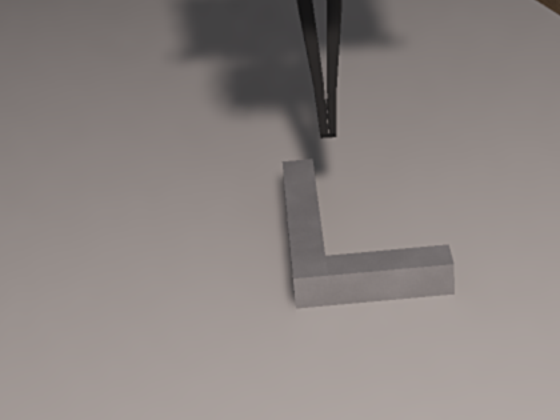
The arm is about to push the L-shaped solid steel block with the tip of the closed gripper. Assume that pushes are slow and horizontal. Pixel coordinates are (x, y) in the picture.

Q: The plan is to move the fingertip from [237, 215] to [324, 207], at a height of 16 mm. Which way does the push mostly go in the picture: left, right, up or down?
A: right

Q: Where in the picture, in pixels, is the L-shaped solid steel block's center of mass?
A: [334, 245]

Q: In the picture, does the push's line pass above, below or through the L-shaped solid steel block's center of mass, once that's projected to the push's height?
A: Above it

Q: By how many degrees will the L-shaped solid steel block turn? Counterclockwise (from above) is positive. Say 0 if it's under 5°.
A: -20
